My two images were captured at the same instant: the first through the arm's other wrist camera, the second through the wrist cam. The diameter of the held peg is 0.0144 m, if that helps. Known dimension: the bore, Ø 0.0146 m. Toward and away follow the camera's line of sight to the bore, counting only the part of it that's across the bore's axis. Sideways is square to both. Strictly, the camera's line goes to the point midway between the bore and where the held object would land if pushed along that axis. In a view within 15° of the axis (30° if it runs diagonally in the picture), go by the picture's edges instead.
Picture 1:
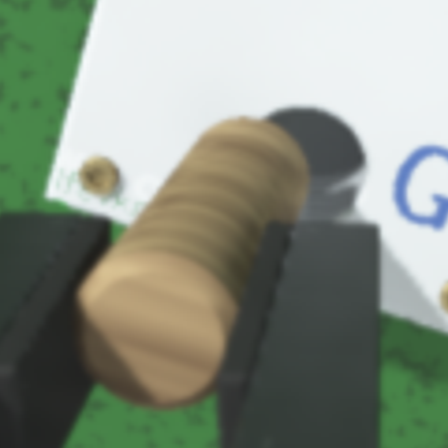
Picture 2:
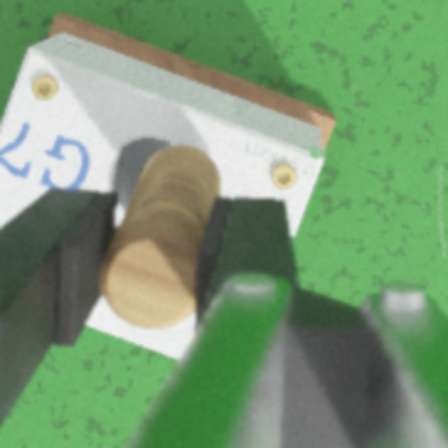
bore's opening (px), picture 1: (305, 168)
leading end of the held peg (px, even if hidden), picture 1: (249, 173)
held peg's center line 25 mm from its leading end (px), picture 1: (210, 240)
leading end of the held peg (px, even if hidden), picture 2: (182, 182)
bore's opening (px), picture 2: (147, 178)
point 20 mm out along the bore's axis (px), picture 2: (132, 205)
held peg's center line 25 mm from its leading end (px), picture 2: (169, 224)
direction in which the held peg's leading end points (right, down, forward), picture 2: [0.00, -0.11, 0.99]
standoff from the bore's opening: 2.3 mm
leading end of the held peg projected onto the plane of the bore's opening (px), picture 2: (183, 179)
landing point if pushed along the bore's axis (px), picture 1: (252, 167)
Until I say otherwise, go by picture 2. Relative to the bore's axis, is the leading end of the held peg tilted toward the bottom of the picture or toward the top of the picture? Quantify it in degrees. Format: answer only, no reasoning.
3° up
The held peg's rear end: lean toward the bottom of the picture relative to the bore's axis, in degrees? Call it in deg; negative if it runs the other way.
3
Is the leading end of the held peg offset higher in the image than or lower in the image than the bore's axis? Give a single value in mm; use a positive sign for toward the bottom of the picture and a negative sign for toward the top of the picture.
0.1
